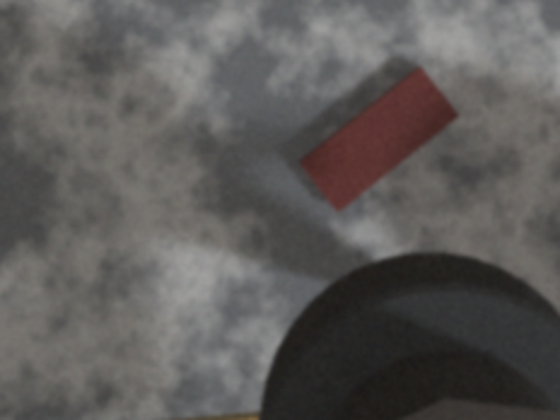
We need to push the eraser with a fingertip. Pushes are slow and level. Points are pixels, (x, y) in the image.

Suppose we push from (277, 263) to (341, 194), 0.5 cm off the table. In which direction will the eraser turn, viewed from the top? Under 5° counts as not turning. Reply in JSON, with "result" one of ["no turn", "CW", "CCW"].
{"result": "no turn"}
